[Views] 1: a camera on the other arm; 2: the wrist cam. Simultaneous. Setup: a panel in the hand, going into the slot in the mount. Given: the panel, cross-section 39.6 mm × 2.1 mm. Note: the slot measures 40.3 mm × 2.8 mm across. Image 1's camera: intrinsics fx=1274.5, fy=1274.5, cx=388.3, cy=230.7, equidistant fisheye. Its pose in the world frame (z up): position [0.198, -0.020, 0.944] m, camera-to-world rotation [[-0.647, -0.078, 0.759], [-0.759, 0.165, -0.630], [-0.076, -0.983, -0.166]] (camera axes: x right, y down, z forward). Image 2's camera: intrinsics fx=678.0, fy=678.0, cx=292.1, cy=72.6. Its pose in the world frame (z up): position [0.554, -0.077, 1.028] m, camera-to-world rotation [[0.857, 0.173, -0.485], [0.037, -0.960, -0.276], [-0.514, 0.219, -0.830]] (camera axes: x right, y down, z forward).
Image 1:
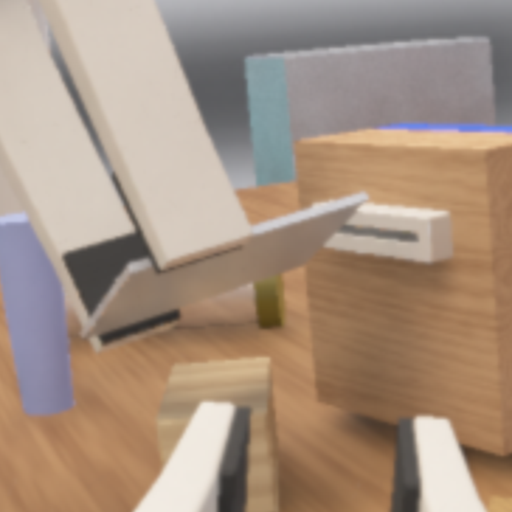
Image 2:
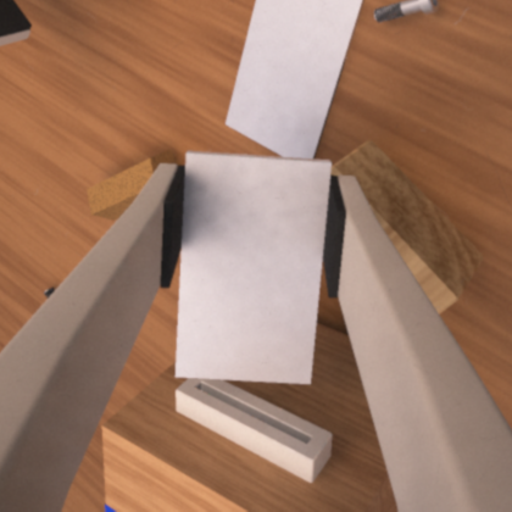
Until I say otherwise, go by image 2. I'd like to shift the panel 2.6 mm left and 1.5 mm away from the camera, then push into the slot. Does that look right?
Not yet. That move goes the wrong way. Swing the panel's tail end 3 degrees left and 4 degrees towards the camera, pivoting on its tip. Turn it 32 degrees clockwise, as seen from its tail end. Move the panel 2.6 mm right and 1.5 mm away from the camera. Then slide it straight in.
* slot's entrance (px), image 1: (367, 232)
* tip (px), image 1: (332, 230)
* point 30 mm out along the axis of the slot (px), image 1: (277, 252)
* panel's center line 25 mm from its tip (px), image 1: (255, 255)
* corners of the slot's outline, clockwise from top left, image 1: (322, 222), (417, 233), (418, 244), (322, 231)
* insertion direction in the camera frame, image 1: [0.76, -0.16, 0.63]
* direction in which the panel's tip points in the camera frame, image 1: [0.75, -0.25, 0.62]
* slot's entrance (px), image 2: (251, 410)
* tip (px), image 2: (243, 378)
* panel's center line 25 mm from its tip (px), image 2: (248, 301)
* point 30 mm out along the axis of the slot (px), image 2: (253, 325)
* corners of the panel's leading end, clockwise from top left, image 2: (176, 373), (310, 380), (310, 384), (175, 377)
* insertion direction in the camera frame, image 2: [-0.04, 0.96, 0.28]
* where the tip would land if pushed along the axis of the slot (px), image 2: (242, 414)
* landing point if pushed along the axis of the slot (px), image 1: (370, 223)
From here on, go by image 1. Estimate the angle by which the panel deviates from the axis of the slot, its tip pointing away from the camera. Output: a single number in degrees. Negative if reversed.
-1
